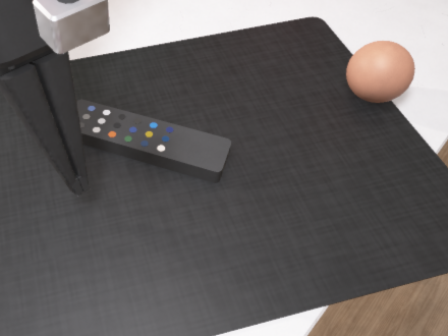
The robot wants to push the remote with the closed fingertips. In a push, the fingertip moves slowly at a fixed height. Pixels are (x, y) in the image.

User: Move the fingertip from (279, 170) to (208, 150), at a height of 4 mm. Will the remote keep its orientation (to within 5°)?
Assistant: Yes.
